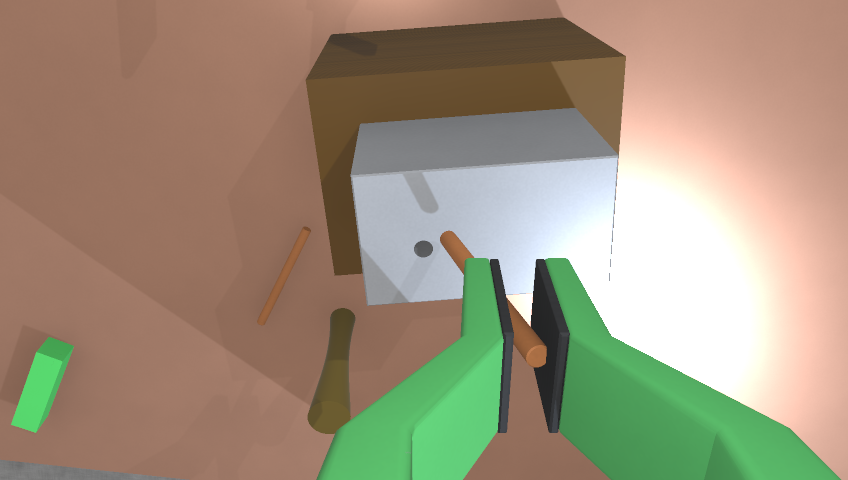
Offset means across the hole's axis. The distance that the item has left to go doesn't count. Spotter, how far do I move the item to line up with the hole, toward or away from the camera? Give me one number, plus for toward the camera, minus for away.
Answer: -5.8 mm

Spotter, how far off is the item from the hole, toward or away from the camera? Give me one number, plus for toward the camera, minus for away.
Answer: +5.8 mm

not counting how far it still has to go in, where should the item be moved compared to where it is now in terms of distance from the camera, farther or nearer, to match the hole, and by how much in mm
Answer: farther, 5.8 mm

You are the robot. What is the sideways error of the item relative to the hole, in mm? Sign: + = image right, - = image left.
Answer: +6.9 mm

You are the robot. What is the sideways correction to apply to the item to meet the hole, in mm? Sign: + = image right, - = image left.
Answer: -6.9 mm

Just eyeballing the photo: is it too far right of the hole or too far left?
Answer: It's too far right.

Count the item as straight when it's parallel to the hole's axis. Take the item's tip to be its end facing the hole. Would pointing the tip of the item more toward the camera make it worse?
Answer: No

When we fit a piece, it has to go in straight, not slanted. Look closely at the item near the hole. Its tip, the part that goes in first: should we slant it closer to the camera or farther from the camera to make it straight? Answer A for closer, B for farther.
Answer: A

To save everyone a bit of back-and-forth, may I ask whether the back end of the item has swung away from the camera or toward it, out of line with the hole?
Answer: Toward

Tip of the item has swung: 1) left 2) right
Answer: 1
